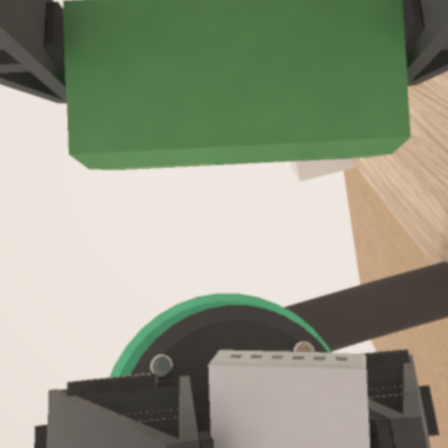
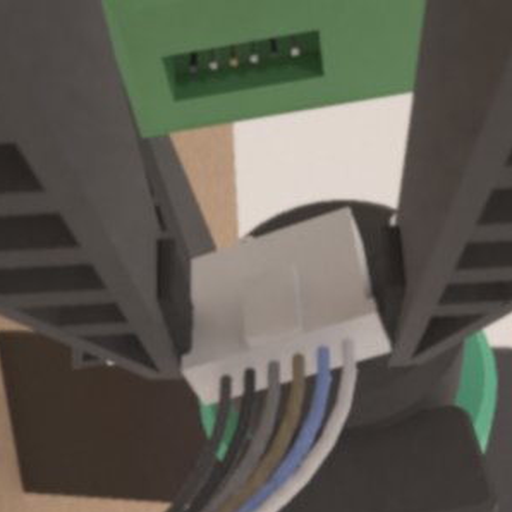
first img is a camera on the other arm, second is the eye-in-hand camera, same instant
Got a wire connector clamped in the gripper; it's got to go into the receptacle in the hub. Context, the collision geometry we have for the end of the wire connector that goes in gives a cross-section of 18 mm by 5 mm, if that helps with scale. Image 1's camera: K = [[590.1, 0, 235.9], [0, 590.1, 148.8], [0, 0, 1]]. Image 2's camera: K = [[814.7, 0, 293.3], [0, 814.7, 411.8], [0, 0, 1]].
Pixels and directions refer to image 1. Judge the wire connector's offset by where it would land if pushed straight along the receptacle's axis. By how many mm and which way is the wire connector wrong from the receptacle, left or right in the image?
0.8 mm left

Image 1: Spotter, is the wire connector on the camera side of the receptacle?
Yes

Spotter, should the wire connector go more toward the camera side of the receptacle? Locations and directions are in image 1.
No
